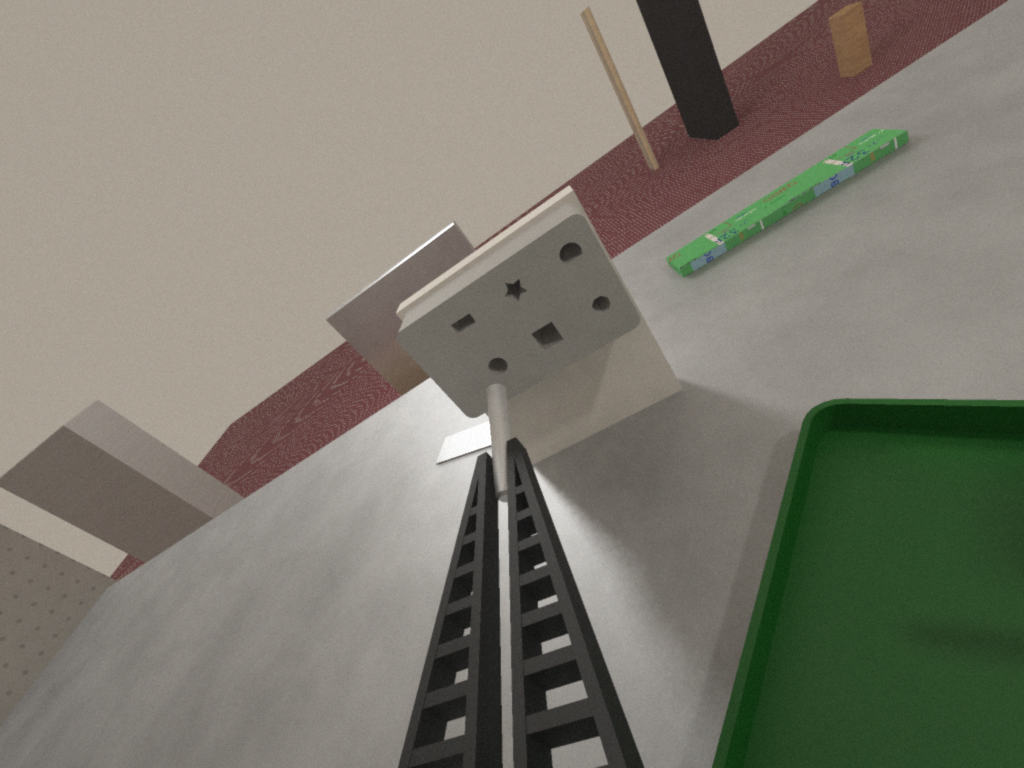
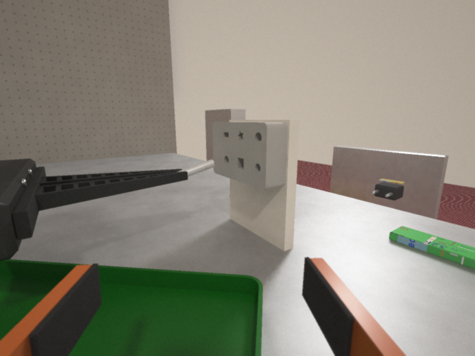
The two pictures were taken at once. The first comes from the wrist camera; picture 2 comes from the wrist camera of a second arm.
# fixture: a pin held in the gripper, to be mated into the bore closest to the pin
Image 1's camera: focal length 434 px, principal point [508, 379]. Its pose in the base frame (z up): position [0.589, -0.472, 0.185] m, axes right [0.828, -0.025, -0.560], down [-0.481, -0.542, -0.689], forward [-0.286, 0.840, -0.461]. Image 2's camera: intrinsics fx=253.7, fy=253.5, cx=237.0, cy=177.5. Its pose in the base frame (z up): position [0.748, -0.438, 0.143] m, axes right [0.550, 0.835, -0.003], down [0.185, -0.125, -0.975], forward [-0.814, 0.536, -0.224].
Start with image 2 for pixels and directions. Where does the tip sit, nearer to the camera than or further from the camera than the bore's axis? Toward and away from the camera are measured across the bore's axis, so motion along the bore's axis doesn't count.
further
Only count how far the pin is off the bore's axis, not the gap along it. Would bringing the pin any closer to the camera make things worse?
No
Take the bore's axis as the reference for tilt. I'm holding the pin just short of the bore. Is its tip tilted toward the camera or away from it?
Toward the camera.
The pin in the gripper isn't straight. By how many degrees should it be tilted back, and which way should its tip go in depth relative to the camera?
7°, tip away from the camera
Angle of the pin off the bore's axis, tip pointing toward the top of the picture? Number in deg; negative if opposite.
13
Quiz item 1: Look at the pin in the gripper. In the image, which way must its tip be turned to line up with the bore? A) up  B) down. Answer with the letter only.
B
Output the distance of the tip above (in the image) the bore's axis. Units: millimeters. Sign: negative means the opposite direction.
-1.5
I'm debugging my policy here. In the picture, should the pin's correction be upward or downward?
Upward
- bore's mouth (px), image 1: [497, 366]
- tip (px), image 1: [495, 388]
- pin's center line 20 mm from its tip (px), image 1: [500, 427]
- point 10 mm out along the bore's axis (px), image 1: [498, 378]
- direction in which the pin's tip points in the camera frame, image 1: [-0.10, -0.74, 0.67]
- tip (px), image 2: [213, 162]
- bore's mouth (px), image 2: [226, 159]
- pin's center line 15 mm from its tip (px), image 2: [199, 168]
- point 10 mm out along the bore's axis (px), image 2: [217, 160]
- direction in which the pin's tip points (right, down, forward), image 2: [0.85, -0.35, 0.39]
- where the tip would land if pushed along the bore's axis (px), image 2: [225, 161]
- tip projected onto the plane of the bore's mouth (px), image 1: [495, 372]
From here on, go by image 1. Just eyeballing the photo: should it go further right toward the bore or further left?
It should go further right.
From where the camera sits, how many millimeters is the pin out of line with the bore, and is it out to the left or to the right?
0.9 mm, to the left
